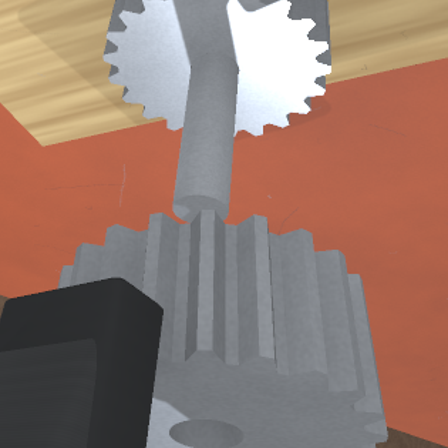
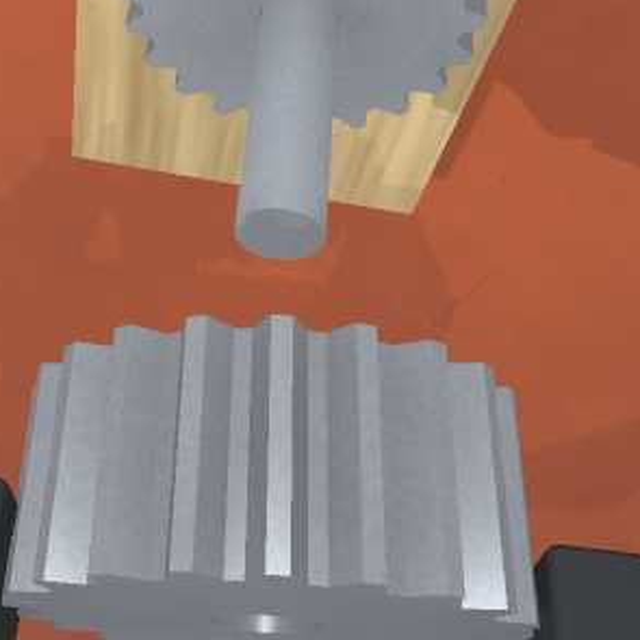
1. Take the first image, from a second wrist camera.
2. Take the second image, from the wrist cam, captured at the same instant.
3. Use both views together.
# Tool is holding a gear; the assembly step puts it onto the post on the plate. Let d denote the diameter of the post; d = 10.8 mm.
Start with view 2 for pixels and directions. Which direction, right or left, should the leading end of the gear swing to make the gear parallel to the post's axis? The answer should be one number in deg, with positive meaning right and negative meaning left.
4
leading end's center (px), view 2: [270, 408]
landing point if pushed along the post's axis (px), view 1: [217, 204]
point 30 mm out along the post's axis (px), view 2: [256, 486]
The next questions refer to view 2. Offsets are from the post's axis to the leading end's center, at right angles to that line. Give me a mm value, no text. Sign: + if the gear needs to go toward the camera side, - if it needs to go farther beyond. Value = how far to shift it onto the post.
4.2
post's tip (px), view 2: [279, 235]
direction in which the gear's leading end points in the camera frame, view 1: [0.07, -0.68, 0.73]
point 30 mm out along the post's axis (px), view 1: [184, 369]
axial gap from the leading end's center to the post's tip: 0.0197 m
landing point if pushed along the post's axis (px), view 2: [283, 254]
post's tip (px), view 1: [200, 210]
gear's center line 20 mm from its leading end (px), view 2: [265, 609]
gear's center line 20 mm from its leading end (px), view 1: [206, 425]
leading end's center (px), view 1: [209, 304]
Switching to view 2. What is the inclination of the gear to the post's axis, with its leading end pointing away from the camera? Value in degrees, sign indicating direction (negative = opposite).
-6
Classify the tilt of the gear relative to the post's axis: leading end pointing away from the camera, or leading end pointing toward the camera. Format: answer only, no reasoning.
toward
